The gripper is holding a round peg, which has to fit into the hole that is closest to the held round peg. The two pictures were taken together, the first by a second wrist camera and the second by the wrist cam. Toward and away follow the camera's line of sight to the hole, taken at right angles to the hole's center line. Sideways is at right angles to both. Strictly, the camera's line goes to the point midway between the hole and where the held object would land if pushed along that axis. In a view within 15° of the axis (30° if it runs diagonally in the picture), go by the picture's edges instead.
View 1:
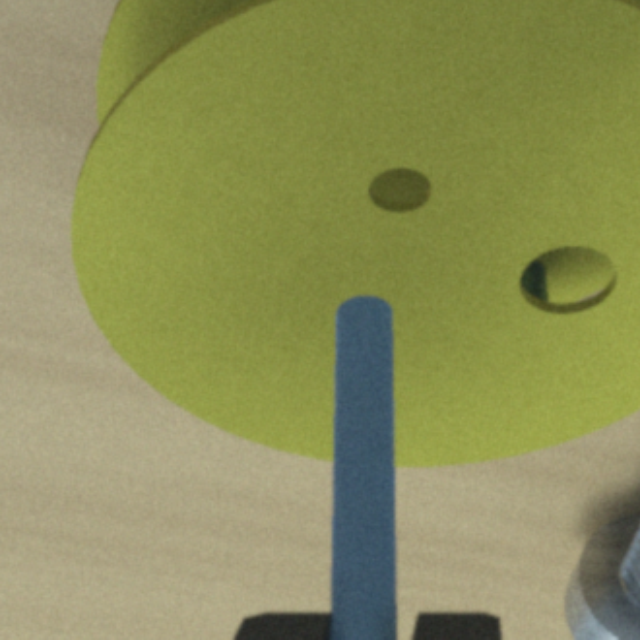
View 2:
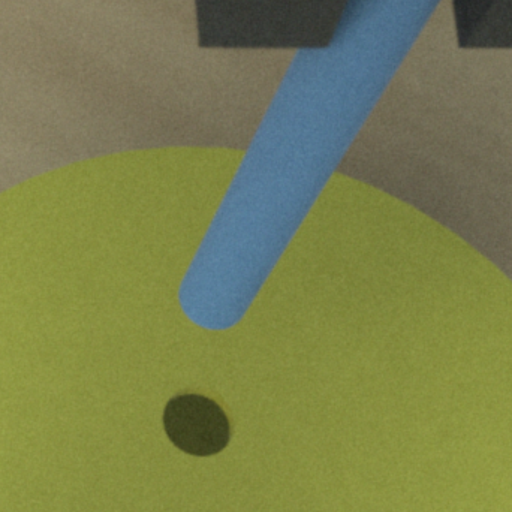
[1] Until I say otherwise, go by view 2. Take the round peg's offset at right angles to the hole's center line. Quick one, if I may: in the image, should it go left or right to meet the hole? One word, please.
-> right
